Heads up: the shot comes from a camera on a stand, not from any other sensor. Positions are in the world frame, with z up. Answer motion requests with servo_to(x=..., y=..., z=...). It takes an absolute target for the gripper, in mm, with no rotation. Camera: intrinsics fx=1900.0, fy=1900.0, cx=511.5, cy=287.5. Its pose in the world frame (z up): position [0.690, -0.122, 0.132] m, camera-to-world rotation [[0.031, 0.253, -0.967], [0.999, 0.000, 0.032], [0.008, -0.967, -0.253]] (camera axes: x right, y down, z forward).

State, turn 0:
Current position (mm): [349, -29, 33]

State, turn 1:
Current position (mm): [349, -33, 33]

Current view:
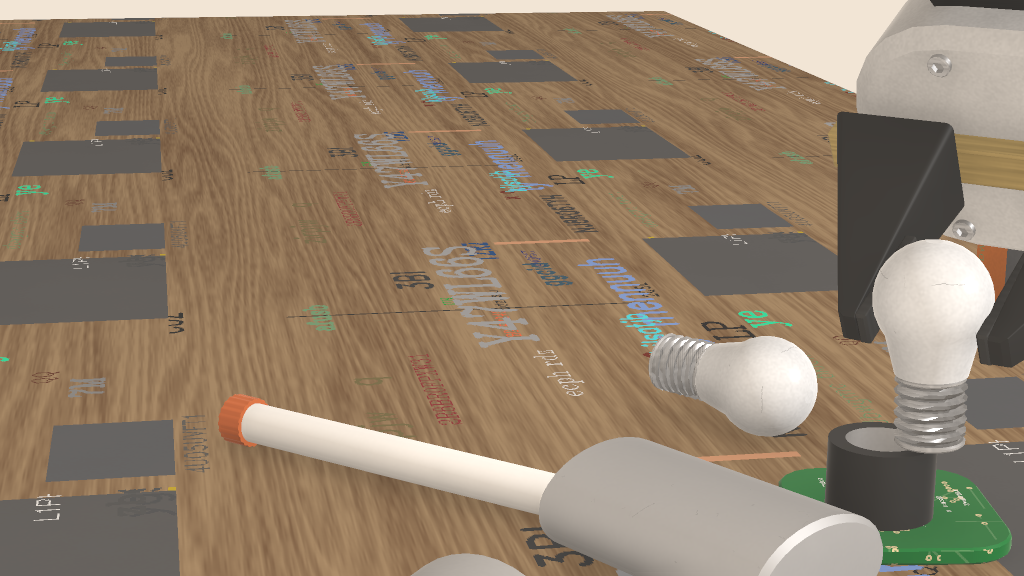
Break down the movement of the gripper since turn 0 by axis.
[0, -4, 0]
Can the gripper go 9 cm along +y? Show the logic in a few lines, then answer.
Now at [349, -33, 33]
Move by [0, 90, 0]
x: 349 + 0 = 349
y: -33 + 90 = 57
z: 33 + 0 = 33
Answer: servo_to(x=349, y=57, z=33)
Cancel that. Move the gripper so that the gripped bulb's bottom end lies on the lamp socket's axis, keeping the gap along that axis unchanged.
servo_to(x=343, y=-41, z=33)
